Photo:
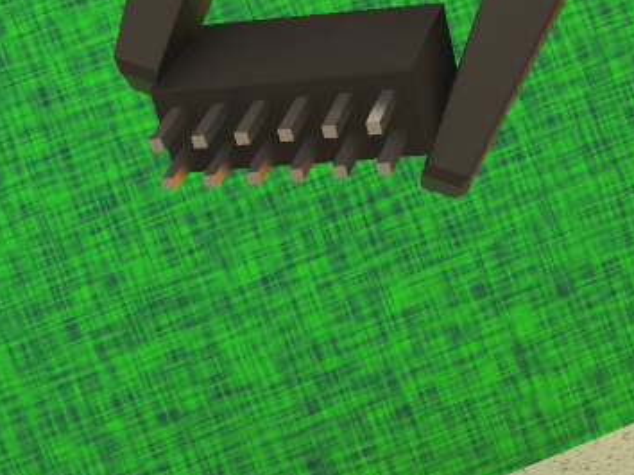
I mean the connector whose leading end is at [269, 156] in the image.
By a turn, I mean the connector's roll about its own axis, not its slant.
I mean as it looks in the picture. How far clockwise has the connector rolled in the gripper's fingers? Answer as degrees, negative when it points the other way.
-26
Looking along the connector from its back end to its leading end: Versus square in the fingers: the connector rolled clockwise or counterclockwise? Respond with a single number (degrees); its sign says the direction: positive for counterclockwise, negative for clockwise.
-26
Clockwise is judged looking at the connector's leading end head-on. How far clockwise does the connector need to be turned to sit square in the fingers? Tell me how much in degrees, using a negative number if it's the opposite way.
+26
